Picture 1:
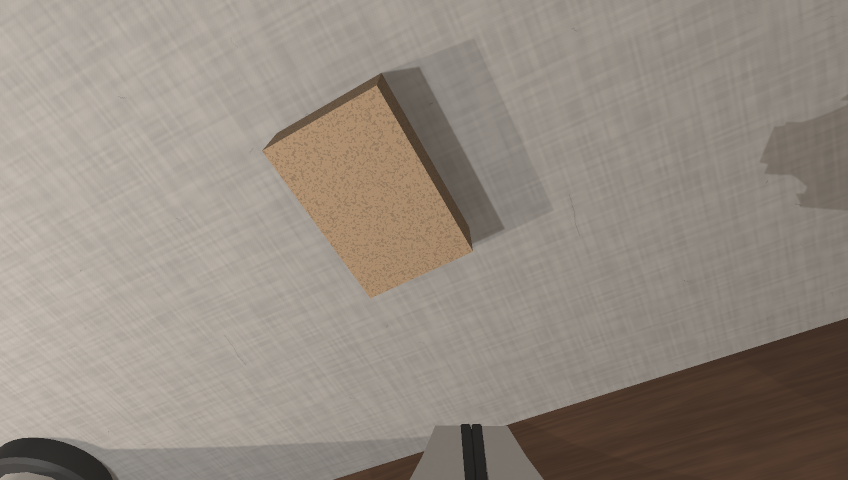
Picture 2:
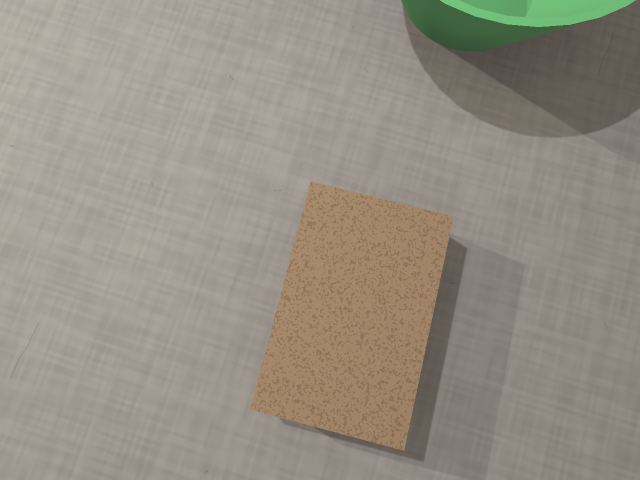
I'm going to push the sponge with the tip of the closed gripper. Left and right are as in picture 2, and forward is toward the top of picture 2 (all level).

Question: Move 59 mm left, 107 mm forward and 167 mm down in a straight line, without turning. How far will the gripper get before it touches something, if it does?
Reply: All the way
